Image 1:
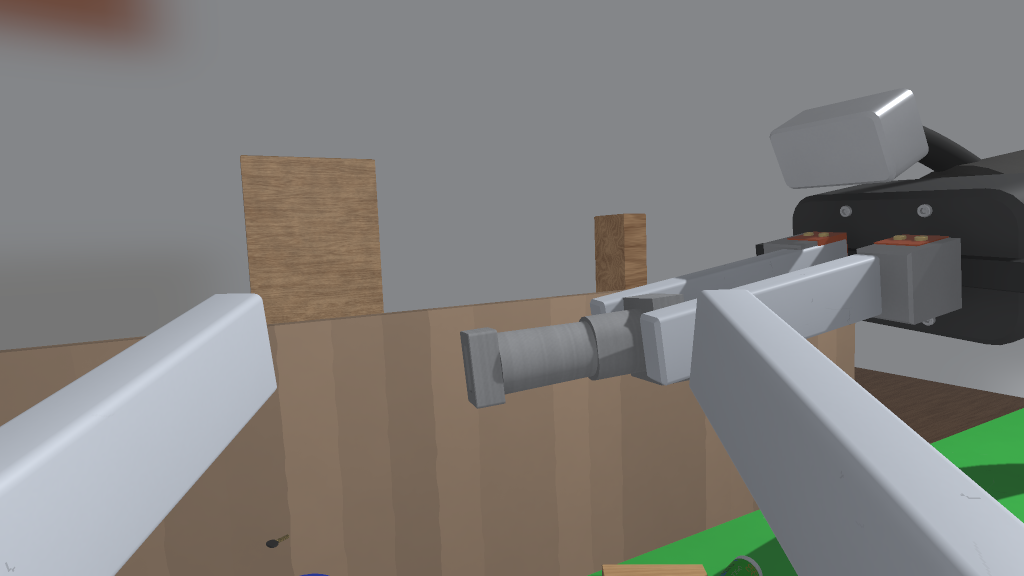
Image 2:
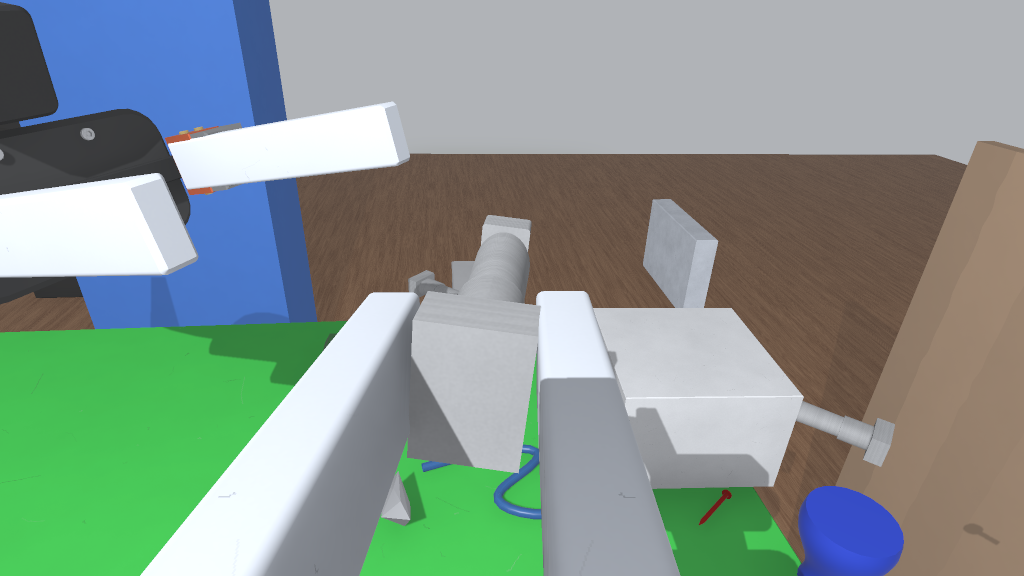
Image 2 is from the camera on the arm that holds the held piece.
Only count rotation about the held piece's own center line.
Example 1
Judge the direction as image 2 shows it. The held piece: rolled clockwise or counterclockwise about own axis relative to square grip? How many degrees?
Clockwise, 7°

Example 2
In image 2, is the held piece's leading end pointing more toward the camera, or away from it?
Away
